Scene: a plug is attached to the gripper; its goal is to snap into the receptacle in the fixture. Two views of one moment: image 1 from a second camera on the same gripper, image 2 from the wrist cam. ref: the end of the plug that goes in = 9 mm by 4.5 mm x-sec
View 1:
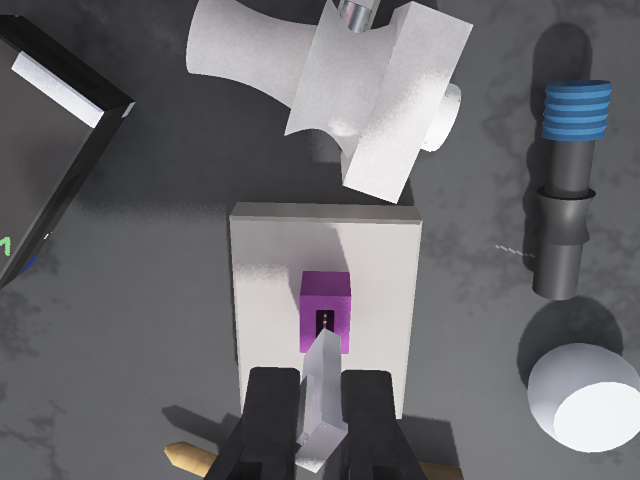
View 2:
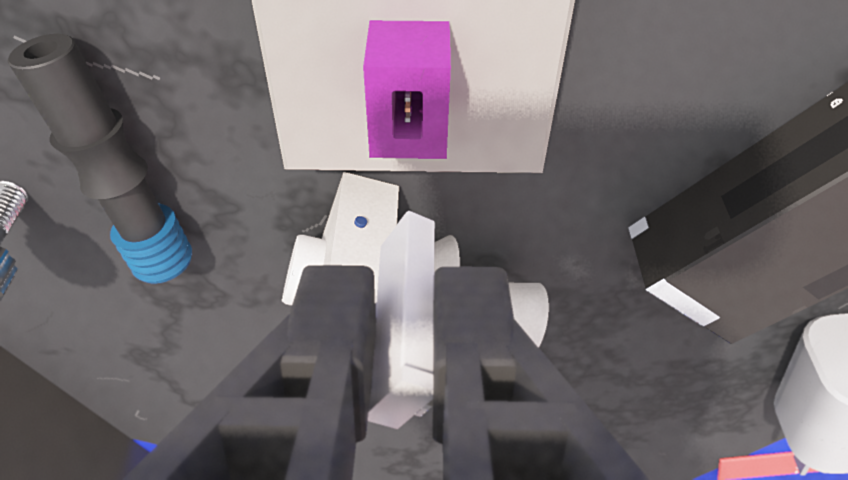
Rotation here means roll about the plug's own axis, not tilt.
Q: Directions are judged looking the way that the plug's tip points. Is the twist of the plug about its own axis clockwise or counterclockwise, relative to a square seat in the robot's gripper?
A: Clockwise
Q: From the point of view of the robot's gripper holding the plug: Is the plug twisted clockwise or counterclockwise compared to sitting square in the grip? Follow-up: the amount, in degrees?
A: Clockwise, 29°
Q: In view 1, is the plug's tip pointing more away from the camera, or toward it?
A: Away
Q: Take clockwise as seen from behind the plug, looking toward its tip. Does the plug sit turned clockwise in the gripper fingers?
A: Yes
